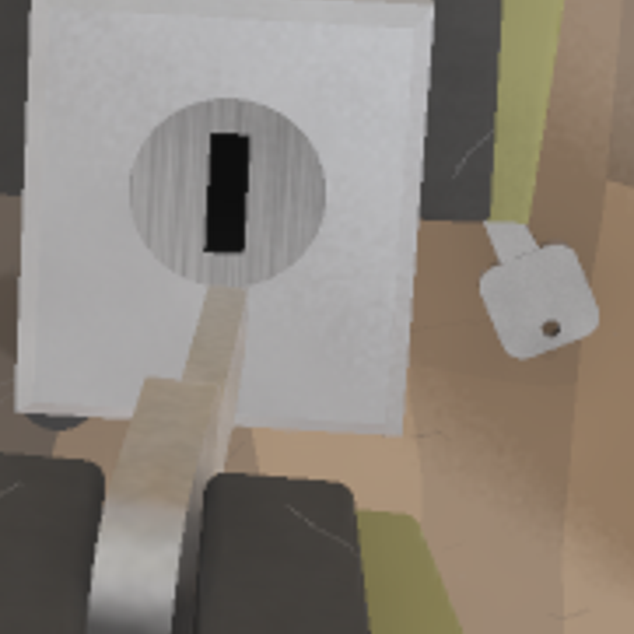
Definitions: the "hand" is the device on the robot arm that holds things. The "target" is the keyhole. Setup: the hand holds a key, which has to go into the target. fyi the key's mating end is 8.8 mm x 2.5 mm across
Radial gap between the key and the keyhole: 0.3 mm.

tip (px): (226, 336)
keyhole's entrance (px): (227, 193)
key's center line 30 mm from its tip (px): (176, 538)
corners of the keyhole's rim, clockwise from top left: (210, 132), (251, 134), (244, 254), (203, 252)
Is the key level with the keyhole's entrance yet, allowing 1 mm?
no
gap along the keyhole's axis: 26.5 mm
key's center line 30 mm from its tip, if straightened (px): (225, 543)
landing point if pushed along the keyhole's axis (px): (227, 211)
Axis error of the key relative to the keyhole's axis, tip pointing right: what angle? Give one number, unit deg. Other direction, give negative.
5
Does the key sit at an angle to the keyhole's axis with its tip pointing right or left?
right
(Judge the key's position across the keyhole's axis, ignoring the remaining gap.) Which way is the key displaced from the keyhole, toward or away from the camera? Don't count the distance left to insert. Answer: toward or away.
away
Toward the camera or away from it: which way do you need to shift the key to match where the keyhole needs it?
Toward
